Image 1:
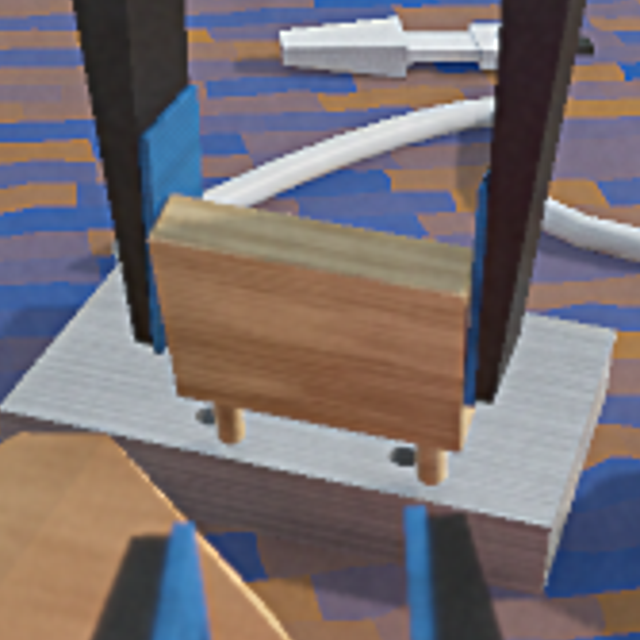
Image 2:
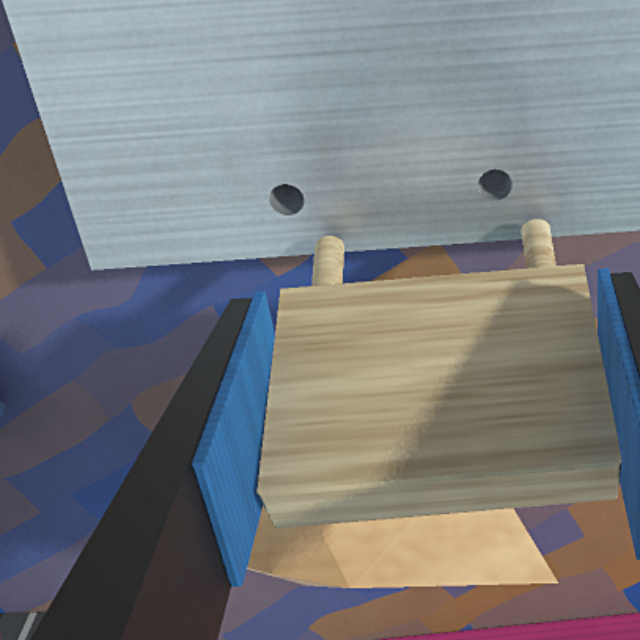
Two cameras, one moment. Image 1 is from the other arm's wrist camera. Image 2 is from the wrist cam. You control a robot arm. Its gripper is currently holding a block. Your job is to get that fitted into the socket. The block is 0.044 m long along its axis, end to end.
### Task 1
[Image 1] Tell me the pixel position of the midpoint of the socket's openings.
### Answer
x=307, y=436

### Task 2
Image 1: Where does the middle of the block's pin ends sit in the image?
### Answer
x=330, y=456

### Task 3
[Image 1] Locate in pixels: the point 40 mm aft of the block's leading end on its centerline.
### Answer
x=314, y=262

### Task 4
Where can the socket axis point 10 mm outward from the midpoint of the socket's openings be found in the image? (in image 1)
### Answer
x=309, y=380

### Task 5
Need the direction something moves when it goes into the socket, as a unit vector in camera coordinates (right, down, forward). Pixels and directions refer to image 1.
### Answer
[-0.06, 0.79, 0.62]

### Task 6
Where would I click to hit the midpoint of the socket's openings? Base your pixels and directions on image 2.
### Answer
x=391, y=192

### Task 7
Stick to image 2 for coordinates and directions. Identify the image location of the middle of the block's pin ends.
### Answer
x=432, y=234

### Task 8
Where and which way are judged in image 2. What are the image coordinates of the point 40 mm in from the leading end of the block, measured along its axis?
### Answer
x=442, y=470

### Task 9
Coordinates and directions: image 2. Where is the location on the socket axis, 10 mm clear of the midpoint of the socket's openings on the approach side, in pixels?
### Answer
x=388, y=224

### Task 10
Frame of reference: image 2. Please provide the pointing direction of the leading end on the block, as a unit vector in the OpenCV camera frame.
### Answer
[-0.07, -0.74, 0.67]

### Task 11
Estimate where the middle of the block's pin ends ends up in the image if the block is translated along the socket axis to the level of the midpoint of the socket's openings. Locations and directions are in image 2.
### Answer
x=432, y=228

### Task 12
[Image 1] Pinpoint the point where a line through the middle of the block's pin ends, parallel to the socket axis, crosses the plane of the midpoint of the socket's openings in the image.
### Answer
x=330, y=467

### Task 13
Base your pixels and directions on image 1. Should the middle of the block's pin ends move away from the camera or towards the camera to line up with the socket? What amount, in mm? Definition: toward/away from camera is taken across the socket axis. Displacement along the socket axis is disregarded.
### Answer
Away, 8 mm

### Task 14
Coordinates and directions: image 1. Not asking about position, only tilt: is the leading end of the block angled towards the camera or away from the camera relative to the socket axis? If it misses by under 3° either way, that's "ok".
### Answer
Away

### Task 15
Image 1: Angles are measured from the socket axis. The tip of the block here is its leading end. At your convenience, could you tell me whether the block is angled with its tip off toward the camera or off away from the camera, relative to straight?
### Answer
Away

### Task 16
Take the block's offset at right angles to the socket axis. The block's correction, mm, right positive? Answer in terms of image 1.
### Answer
-4 mm

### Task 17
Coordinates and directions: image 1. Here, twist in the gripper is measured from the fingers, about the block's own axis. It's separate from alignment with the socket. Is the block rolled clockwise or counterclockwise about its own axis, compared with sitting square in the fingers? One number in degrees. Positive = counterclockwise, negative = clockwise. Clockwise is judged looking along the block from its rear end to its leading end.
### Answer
-0.4

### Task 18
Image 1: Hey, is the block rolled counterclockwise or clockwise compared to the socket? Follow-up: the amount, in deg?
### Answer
Counterclockwise, 0.6°

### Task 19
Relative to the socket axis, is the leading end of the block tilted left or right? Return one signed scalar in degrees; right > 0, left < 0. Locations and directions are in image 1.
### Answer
4.4

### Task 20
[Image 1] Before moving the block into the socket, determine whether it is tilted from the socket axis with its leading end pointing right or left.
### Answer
Right

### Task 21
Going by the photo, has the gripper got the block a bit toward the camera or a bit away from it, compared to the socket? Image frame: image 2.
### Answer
A bit away from the camera, 6 mm.

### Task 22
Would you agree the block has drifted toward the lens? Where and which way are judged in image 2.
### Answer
No

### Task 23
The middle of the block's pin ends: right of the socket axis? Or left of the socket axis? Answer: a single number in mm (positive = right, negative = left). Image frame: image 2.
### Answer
6

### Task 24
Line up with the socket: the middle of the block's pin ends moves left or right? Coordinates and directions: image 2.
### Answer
Left
